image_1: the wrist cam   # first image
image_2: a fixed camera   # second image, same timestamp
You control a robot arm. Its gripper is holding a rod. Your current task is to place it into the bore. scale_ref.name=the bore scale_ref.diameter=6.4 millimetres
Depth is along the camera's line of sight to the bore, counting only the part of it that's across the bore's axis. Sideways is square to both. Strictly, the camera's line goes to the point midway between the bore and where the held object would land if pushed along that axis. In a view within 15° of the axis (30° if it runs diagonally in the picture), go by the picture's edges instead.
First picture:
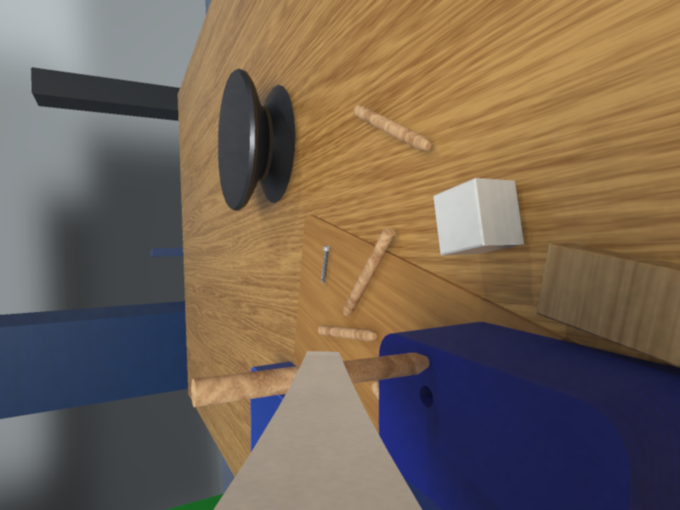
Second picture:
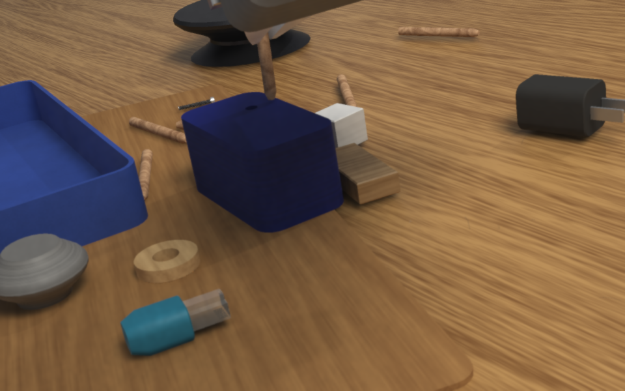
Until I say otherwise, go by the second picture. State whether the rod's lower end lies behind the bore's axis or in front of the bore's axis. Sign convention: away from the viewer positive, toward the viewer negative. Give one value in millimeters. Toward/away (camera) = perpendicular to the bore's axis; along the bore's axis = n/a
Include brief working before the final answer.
The second picture: tip at [271, 99], bore at [251, 107]
The first picture: tip at [425, 362], bore at [426, 396]
Let g be the gap along the axis, d the offset away from the second picture's camera, and s the offset to the right in the second picture
s ≈ 10.5 mm
In the second picture it looks 2.3 mm out along the axis: 0.95 g + 0.3 d = 2.3
In the first picture it looks -9.2 mm across the axis (down is positive): -0.77 d - 0.63 s = -9.2
Solving: g = 1.4 mm, d = 3.4 mm
=> 3.4
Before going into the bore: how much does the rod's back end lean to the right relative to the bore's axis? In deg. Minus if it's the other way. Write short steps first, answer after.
Tip at [271, 99]
20 mm back along its center line: [265, 59]
If it were straight, that would be at [264, 60]
The difference has a component of 1.5 px to the right
At about 2.07 px/mm, that's 1.5 / 2.07 = 0.7 mm
Its back end leans asin(0.7 / 20) = 2° that way, so its tip points to the left
=> 2
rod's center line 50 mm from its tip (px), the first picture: [257, 384]
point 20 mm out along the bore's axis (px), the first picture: [368, 409]
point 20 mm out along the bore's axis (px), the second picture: [243, 68]
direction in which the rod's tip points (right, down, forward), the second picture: [0.12, 0.91, 0.39]
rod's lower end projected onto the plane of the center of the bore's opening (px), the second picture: [272, 101]
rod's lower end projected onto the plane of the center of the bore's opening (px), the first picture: [429, 361]
